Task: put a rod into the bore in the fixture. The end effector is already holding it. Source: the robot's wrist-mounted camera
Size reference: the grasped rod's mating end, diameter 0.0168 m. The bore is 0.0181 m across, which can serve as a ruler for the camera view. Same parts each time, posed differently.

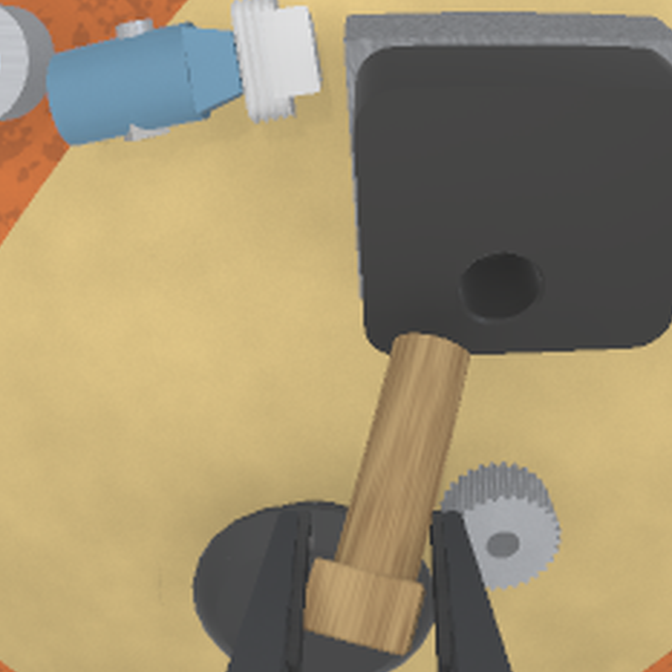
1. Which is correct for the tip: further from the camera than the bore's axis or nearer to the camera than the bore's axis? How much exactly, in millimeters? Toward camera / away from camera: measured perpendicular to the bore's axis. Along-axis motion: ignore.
further, 6.3 mm

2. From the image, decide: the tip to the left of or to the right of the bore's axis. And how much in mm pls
left, 16.8 mm

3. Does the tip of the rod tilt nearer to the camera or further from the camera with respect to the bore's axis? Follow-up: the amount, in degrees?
nearer, 25°
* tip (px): (431, 350)
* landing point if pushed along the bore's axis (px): (429, 324)

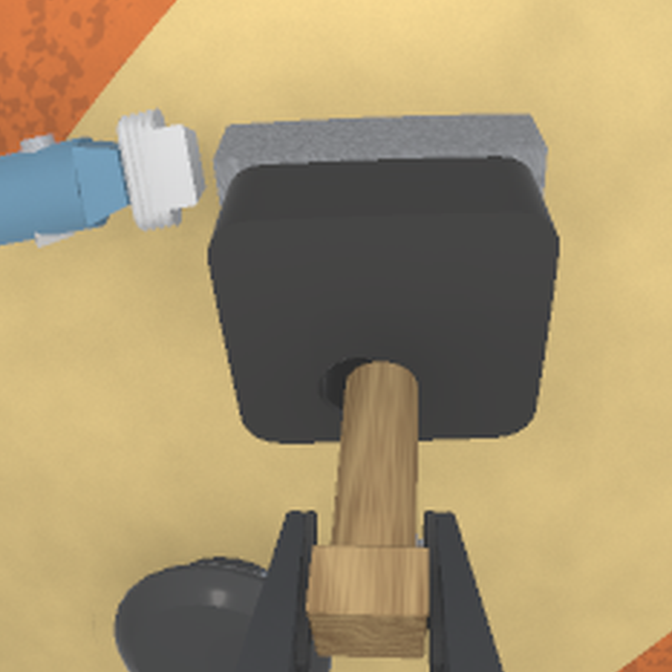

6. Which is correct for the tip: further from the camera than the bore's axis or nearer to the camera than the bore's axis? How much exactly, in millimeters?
nearer, 1.3 mm

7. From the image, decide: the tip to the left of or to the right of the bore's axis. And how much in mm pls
right, 4.9 mm

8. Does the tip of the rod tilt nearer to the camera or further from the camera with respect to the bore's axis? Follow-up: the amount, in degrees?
nearer, 3°
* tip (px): (381, 387)
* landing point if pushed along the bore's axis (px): (381, 385)
